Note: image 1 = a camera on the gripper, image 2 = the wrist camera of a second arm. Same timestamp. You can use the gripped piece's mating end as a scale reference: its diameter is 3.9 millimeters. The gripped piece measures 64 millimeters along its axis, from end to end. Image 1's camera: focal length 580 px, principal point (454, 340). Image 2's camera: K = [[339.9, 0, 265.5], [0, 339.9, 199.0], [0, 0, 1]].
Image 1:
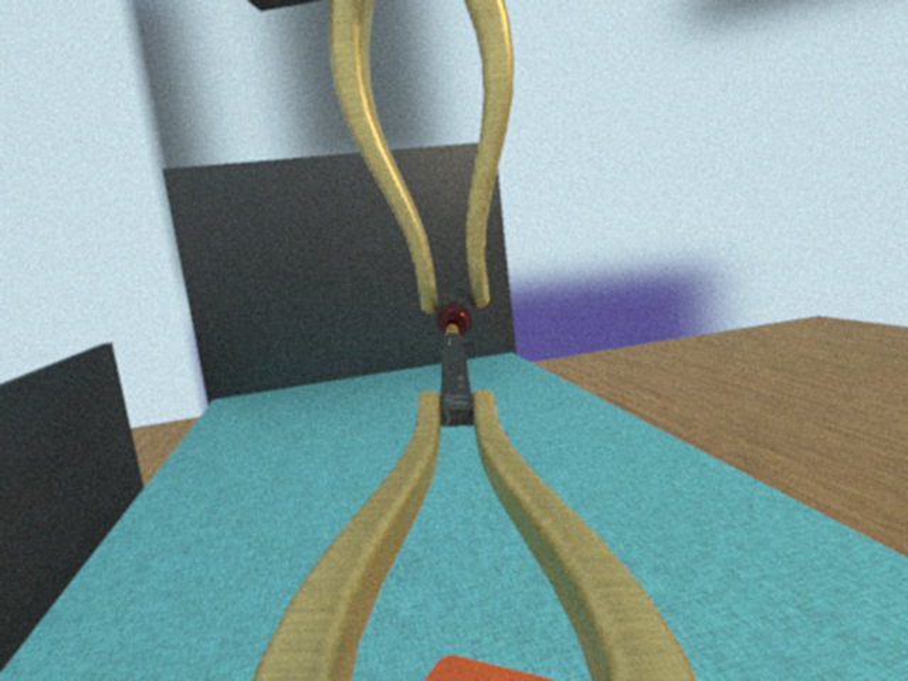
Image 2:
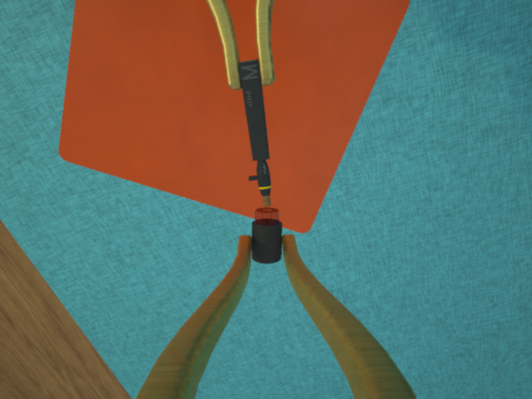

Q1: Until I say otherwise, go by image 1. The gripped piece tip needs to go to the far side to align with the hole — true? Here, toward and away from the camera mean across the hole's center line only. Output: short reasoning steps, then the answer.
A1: Image 1: tip at (452, 329), hole at (452, 324)
Image 2: tip at (267, 205), hole at (267, 210)
Let g be the gap along the axis, d the offset away from image 1's camera, and s the offset to the right in image 1
s ≈ 0.4 mm
In image 1 it looks 1.6 mm out along the axis: 0.35 g + 0.93 d = 1.6
In image 2 it looks 2.0 mm out along the axis: 0.97 g + 0.21 d + 0.1 s = 2.0
Solving: g = 1.8 mm, d = 1.0 mm
Final answer: No
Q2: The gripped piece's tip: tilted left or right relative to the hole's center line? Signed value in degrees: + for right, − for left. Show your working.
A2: Tip at (452, 329)
50 mm back along its center line: (455, 392)
If it were straight, that would be at (431, 389)
The difference has a component of 23.4 px right
At about 3.53 px/mm, that's 23.4 / 3.53 = 6.6 mm
Its rear end leans asin(6.6 / 50) = 8° that way, so its tip points left
Final answer: -8
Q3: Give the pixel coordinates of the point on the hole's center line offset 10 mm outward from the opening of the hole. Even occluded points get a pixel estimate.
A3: (449, 334)
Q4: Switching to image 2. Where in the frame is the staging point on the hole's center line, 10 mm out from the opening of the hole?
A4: (267, 188)
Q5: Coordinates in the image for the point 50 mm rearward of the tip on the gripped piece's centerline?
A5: (253, 96)
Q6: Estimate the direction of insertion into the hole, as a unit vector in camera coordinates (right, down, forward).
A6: [-0.01, 0.98, 0.21]
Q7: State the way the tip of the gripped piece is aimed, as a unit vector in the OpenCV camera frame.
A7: [0.12, 0.98, 0.18]
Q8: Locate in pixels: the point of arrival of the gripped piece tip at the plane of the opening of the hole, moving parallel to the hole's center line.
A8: (267, 209)
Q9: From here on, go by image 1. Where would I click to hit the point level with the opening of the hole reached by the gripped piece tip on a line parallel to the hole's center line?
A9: (452, 327)
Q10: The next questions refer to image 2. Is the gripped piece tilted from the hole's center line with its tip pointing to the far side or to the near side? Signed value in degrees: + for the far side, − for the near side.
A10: -2
